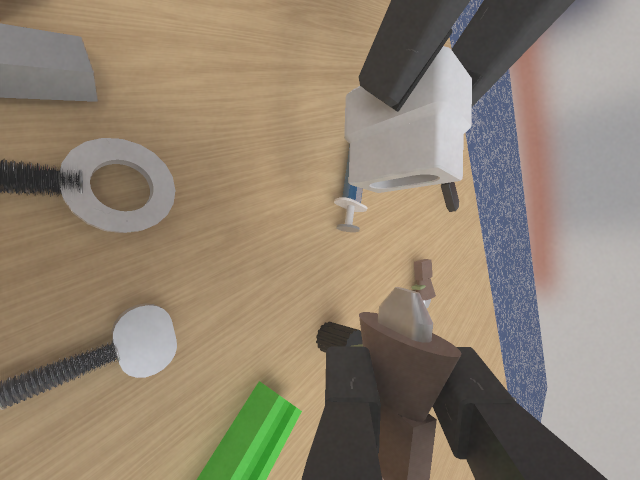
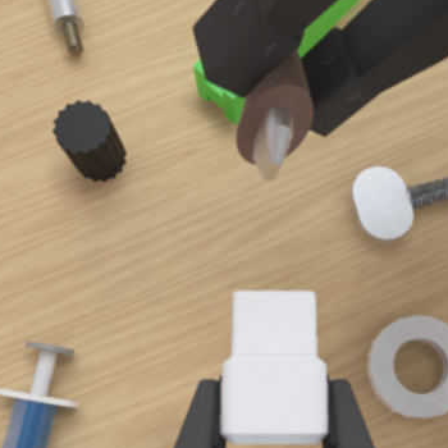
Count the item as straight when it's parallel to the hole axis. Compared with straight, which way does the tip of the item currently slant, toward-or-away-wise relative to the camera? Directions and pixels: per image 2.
Toward the camera
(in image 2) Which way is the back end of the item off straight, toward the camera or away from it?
Away from the camera, by 4.9°.
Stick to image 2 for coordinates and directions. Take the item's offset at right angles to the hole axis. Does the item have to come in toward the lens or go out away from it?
out
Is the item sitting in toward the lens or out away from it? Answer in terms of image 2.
in
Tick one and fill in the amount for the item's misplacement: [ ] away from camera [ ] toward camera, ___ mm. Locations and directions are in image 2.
Toward camera, 1.7 mm
